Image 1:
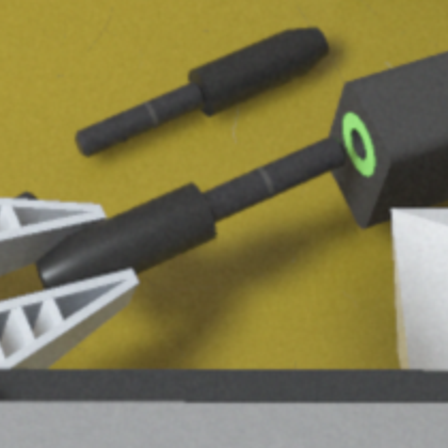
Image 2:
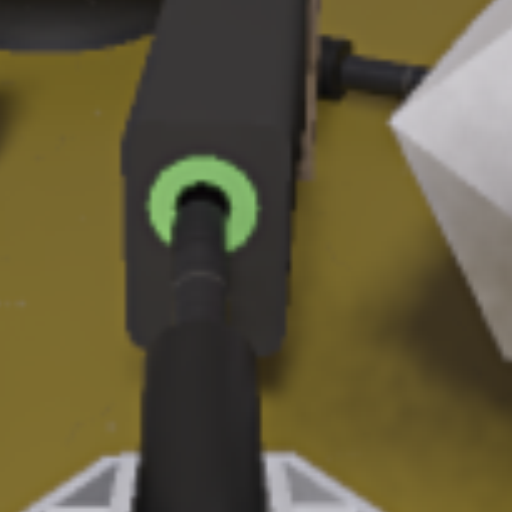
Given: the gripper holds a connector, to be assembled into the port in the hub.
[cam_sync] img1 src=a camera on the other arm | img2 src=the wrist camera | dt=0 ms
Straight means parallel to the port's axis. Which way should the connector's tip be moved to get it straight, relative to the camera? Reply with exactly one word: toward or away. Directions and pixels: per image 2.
away
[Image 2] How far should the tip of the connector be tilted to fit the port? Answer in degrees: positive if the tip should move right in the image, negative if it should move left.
+5°
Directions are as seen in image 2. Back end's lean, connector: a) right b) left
a
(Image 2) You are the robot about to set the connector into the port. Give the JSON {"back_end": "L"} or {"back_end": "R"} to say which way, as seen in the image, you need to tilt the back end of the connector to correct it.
{"back_end": "L"}
